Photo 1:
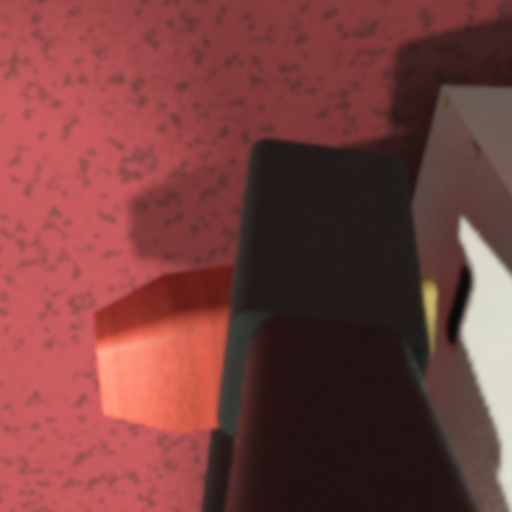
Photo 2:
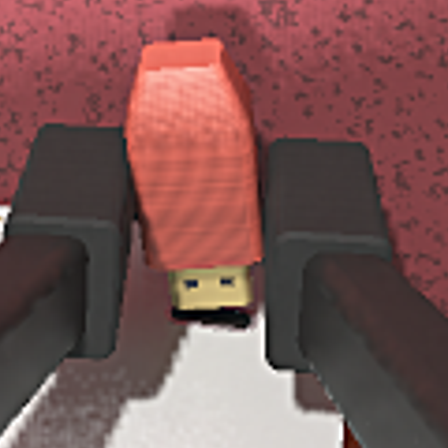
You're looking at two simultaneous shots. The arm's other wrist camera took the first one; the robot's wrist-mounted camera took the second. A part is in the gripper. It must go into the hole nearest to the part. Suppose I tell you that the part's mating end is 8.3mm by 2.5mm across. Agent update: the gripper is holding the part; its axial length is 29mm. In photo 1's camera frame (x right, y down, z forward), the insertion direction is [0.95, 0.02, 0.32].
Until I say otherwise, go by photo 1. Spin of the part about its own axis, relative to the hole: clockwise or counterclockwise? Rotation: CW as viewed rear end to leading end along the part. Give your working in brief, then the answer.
Across its leading end, its midline runs from [430, 352] to [434, 276]
Matched to the hole, that would run from [429, 349] to [435, 279]
So it's rolled about 5° counterclockwise
Answer: Counterclockwise
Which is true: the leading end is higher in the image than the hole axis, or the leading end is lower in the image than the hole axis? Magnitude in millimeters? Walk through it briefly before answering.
Leading end at [432, 315], hole at [459, 305]
Gap along the axis ≈ 3.1 mm
Pushed straight in, it lands at [464, 313]
Its miss has a component of 9.1 px toward the bottom of the picture
Scale that way ≈ 11.45 px/mm
Offset = 9.1 / 11.45 = 0.8 mm
Answer: 0.8 mm lower
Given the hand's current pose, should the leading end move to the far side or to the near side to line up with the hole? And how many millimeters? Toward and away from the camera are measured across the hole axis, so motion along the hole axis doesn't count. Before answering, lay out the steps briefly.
Photo 1: leading end at [432, 315], hole at [459, 305]
Photo 2: leading end at [212, 301], hole at [211, 316]
Let g be the gap along the axis, d the offset away from photo 1's camera, and s the offset downward in photo 1
s ≈ 0.8 mm
In photo 1 it looks 2.4 mm out along the axis: 0.92 g + 0.4 d = 2.4
In photo 2 it looks 0.0 mm across the axis (right is positive): -0.61 d - 0.79 s = 0.0
Solving: g = 3.1 mm, d = -1.0 mm
Answer: 1.0 mm to the far side
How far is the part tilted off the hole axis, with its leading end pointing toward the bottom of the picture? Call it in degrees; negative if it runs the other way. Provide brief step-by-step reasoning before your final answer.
Leading end at [432, 315]
20 mm back along its center line: [205, 348]
If it were straight, that would be at [207, 323]
The difference has a component of 24.7 px toward the bottom of the picture
At about 12.28 px/mm, that's 24.7 / 12.28 = 2.0 mm
Its rear end leans asin(2.0 / 20) = 6° that way, so its leading end points toward the top of the picture
Answer: -6
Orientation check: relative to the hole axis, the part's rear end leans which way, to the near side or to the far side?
Far side
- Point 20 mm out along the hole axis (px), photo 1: [241, 313]
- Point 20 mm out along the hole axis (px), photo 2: [222, 157]
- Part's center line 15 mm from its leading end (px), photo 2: [197, 178]
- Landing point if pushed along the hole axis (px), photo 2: [211, 325]
